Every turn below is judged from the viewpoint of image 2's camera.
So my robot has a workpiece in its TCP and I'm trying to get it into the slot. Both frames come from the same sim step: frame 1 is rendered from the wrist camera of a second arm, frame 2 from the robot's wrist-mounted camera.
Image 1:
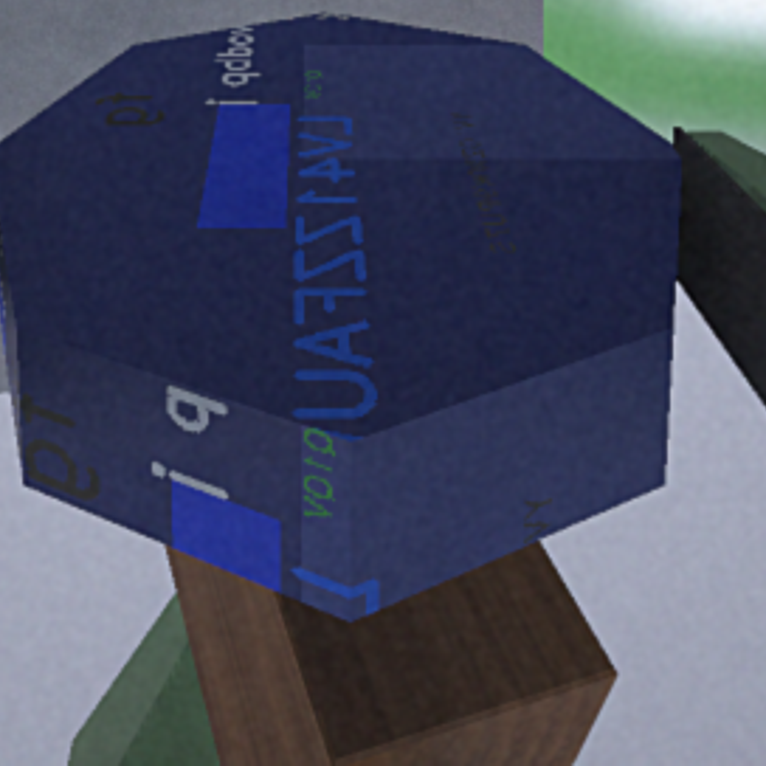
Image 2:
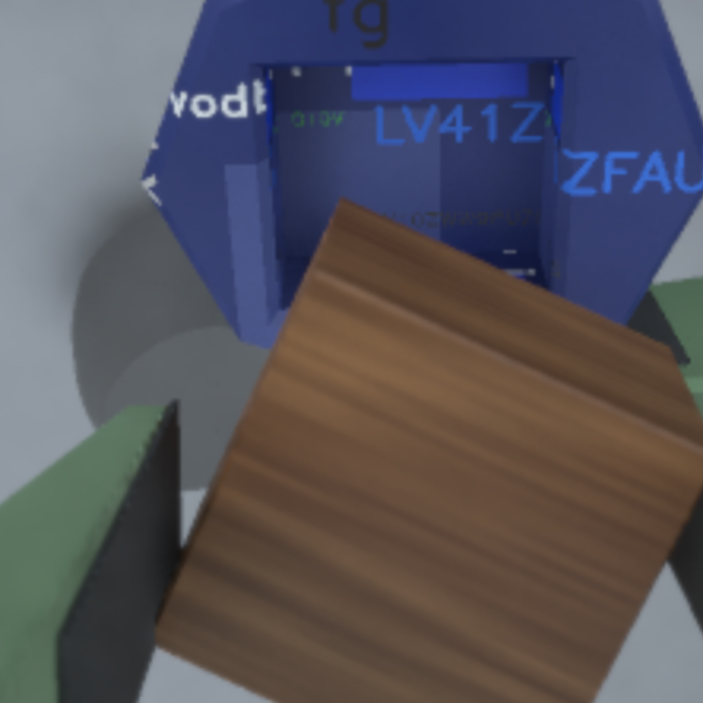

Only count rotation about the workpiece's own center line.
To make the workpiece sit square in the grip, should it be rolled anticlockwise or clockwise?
anticlockwise
